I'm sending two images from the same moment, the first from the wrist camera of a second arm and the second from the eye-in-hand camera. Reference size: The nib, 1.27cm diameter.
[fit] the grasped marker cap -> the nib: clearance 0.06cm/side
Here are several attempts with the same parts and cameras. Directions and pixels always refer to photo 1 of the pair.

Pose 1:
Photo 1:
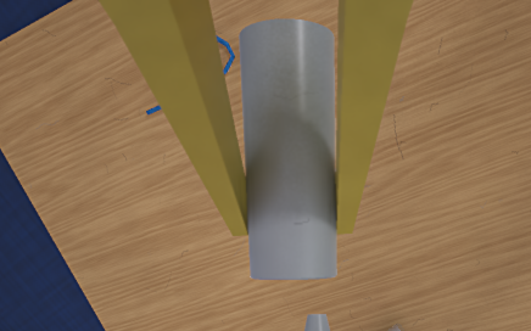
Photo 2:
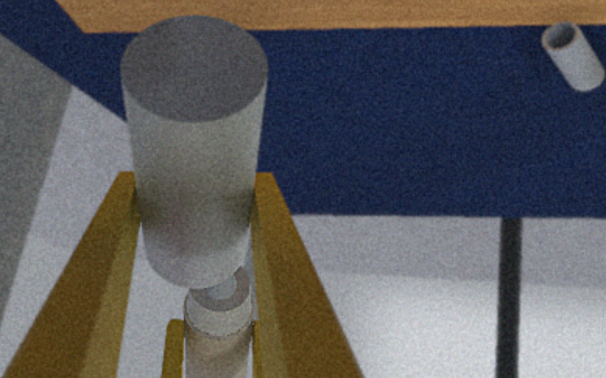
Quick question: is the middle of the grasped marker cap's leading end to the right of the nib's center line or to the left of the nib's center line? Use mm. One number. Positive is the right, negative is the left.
-4.5

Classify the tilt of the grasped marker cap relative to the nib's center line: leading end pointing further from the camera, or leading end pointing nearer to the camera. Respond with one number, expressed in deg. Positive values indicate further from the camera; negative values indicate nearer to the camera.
6
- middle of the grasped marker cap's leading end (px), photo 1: [293, 277]
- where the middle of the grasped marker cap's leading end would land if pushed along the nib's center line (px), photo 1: [294, 314]

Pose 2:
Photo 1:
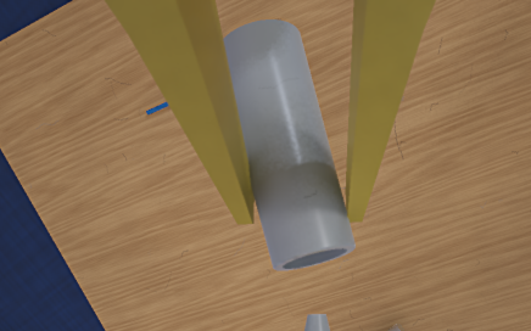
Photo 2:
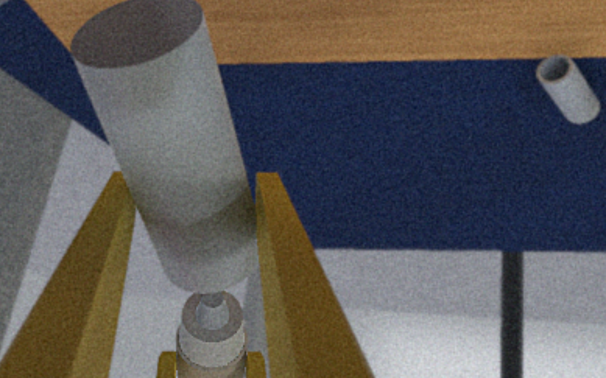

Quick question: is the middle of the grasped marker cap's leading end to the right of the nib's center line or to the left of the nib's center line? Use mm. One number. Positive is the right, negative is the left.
-0.2

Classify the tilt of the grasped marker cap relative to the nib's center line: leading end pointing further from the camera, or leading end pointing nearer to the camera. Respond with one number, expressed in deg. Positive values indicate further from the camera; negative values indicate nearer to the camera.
-5
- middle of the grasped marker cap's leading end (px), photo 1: [314, 259]
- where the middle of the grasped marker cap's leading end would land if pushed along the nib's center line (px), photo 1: [316, 314]

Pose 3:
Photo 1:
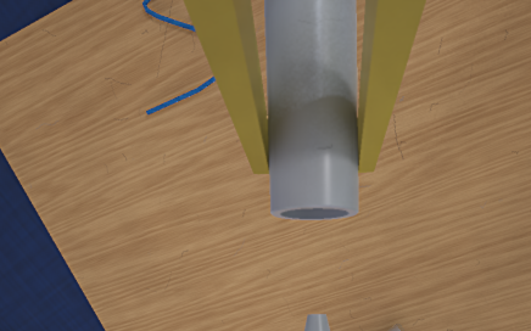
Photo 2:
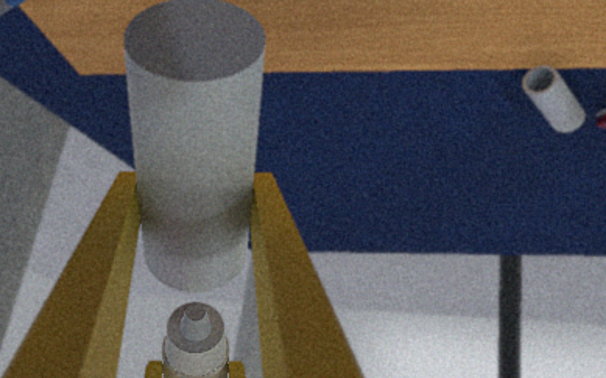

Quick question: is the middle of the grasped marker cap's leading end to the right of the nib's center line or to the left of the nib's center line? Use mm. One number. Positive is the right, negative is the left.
0.0

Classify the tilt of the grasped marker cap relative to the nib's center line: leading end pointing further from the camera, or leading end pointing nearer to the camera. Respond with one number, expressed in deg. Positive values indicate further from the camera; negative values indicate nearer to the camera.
0
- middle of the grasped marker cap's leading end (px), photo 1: [314, 214]
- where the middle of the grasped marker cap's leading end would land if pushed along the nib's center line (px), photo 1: [316, 314]
